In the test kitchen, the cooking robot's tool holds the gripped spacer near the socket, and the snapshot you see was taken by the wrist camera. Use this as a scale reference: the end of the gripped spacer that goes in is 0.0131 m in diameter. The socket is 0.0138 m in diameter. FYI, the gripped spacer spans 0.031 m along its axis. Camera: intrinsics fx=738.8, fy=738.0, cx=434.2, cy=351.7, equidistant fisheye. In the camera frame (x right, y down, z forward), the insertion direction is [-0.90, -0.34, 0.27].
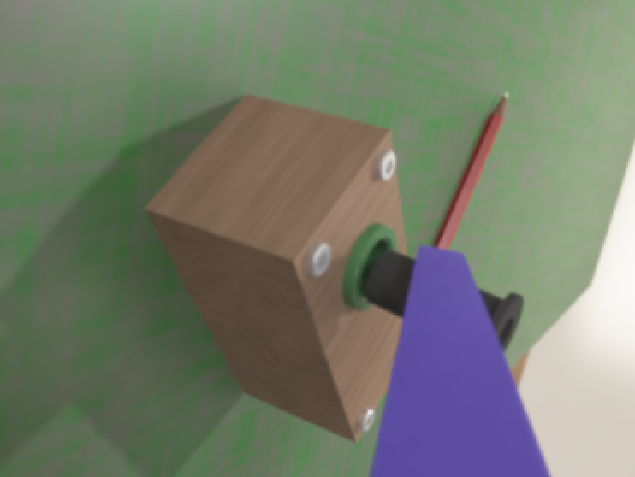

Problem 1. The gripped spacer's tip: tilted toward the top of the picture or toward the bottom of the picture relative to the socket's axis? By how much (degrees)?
up, 5°
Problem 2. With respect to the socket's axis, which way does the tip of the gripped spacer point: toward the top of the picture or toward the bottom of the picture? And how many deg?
up, 5°
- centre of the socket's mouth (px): (376, 269)
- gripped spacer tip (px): (381, 276)
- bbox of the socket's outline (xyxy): [361, 240, 391, 298]
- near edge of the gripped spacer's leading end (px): (370, 272)
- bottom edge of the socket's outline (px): (366, 298)
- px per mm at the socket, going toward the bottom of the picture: 4.4
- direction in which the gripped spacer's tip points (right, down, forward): [-0.86, -0.42, 0.29]
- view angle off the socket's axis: 68°
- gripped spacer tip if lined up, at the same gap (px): (383, 271)
